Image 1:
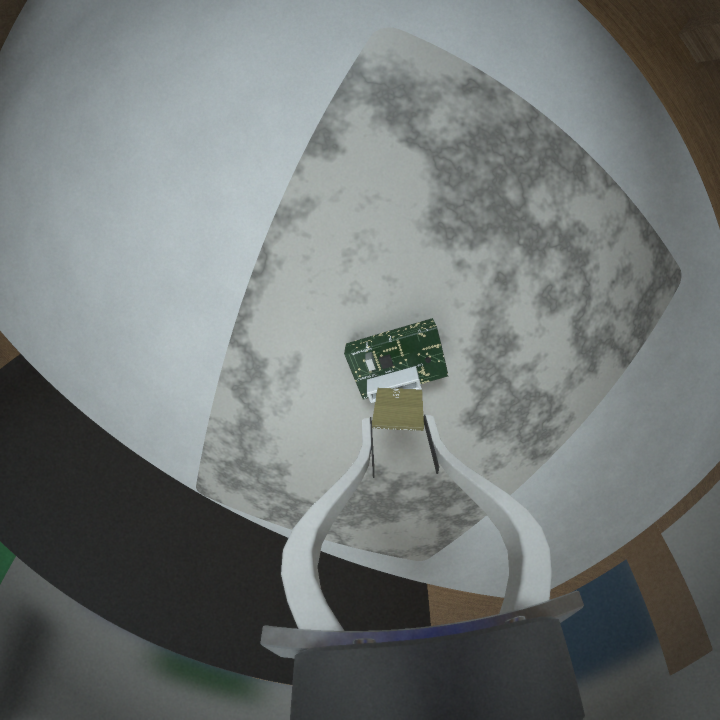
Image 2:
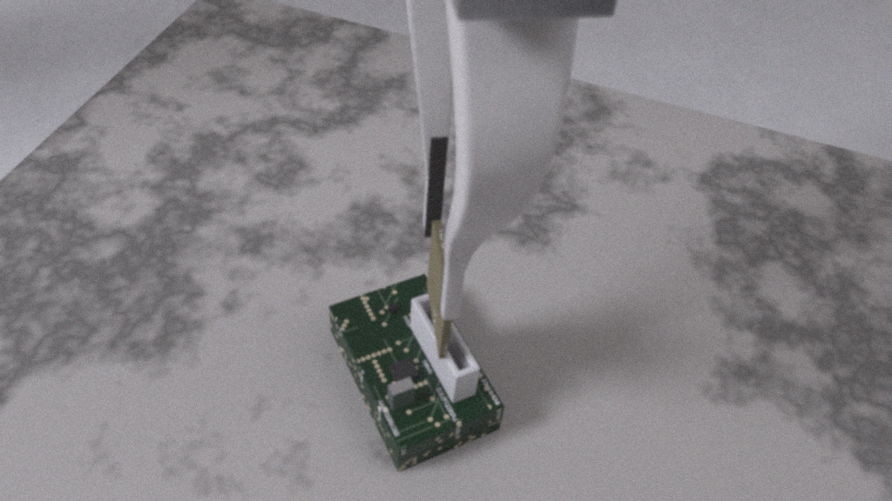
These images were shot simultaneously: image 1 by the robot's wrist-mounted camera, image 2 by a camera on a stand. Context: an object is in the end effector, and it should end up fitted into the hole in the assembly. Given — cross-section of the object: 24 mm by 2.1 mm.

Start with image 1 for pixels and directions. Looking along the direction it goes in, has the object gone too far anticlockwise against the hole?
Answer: No

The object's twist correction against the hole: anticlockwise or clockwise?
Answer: The twist correction is anticlockwise.

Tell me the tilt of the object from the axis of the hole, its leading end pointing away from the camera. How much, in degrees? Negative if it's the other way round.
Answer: +2

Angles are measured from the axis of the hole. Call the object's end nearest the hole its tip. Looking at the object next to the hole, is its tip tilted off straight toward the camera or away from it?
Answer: Its tip is tilted off away from the camera.

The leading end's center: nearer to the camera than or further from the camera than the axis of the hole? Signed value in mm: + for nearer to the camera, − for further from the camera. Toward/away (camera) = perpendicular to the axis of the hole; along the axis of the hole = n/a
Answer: +1.8

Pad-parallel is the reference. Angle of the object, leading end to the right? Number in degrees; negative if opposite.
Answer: +8

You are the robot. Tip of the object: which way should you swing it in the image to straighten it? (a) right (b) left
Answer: b

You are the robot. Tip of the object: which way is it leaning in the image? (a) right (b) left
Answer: a

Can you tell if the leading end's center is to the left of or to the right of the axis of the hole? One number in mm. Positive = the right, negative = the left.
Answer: +3.1

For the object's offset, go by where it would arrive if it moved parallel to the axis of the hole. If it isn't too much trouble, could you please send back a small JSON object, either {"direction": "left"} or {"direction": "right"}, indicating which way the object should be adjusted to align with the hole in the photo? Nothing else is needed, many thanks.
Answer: {"direction": "left"}

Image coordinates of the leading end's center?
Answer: [399, 390]

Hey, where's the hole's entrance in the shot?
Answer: [394, 391]

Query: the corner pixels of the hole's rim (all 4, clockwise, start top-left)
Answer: [371, 395], [416, 382], [417, 388], [373, 400]

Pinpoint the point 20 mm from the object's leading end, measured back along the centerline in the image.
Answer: [398, 412]

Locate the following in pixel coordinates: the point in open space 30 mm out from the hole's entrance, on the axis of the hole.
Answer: [397, 427]

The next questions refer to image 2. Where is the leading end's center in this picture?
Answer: [436, 321]

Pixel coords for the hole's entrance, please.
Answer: [444, 332]

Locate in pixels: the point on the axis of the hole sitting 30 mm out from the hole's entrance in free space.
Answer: [452, 264]

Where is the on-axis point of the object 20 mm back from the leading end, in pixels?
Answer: [440, 283]

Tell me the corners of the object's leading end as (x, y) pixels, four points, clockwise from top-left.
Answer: [426, 286], [433, 285], [446, 358], [438, 359]

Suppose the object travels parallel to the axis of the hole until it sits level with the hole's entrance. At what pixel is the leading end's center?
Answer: [435, 324]

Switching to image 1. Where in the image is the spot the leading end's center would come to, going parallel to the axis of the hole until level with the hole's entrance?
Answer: [399, 388]
